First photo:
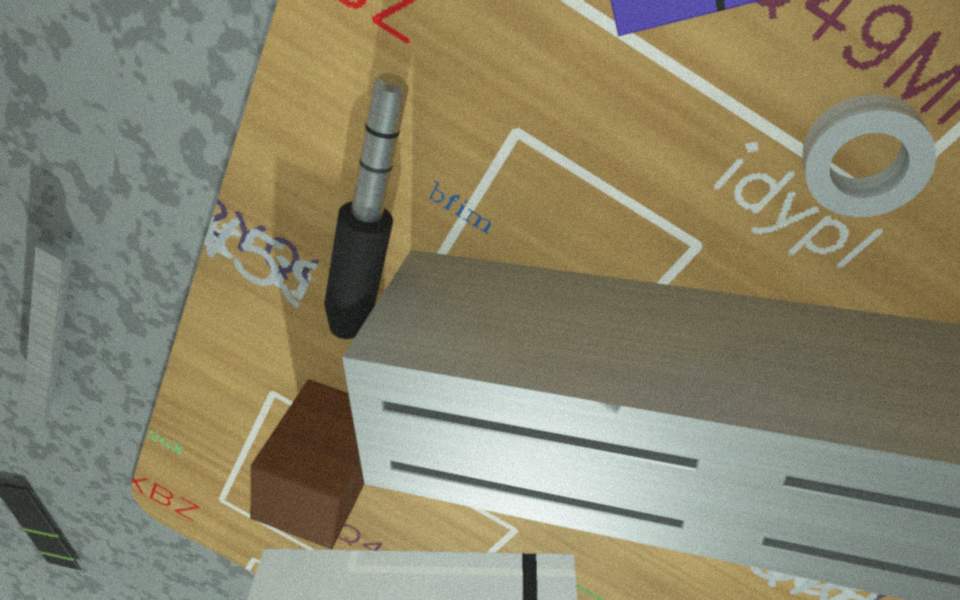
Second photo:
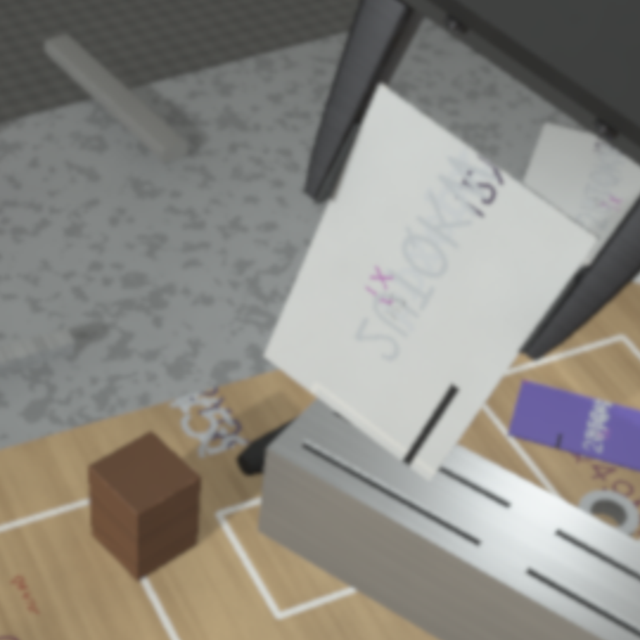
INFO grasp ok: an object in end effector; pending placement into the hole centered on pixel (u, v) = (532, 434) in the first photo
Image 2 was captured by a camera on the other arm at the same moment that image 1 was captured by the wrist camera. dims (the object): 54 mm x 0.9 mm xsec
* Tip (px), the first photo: [417, 552]
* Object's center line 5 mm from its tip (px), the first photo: [414, 577]
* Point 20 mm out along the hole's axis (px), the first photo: [505, 529]
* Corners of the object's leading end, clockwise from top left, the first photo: [272, 547], [565, 553], [565, 556], [273, 551]
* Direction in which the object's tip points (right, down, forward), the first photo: [0.04, -0.58, 0.82]
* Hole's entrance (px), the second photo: [420, 456]
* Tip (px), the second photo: [346, 417]
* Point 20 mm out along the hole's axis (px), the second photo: [434, 404]
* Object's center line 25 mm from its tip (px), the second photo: [380, 355]
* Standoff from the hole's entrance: 17.1 mm
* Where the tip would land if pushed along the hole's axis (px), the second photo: [337, 462]
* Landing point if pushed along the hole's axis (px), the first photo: [447, 476]
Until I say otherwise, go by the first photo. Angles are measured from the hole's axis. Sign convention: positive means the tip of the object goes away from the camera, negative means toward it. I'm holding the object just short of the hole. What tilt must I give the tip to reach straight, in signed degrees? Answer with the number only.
-4.6
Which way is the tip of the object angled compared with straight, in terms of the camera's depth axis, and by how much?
Away from the camera, 4.6°
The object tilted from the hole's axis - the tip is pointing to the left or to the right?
Left
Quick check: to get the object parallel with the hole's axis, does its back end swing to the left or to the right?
Left
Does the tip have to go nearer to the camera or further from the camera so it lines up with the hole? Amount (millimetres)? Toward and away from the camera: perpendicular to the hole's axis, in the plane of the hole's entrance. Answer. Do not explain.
Nearer, 19.4 mm
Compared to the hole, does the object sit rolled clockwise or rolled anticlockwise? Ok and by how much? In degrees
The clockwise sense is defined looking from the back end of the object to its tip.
Anticlockwise, 0.7°
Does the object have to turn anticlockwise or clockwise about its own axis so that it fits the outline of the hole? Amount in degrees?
Clockwise, 0.7°
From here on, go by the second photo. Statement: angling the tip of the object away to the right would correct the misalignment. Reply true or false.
true
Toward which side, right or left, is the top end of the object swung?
right
